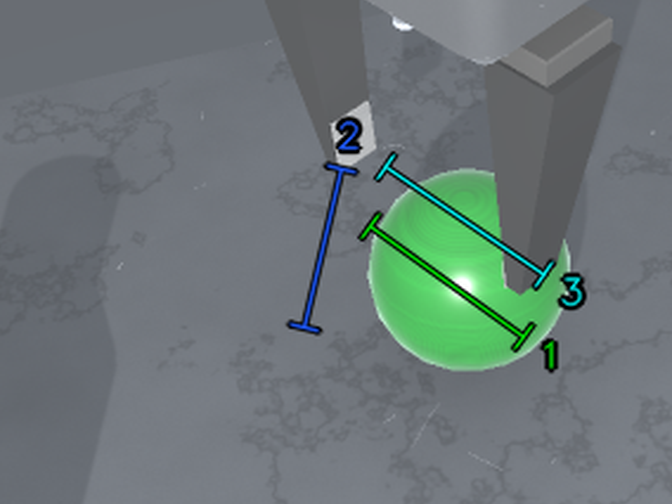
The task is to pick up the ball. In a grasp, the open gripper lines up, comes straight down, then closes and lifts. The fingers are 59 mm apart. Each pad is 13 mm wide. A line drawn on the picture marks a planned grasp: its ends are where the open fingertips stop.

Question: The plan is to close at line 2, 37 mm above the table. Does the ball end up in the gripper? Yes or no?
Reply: No
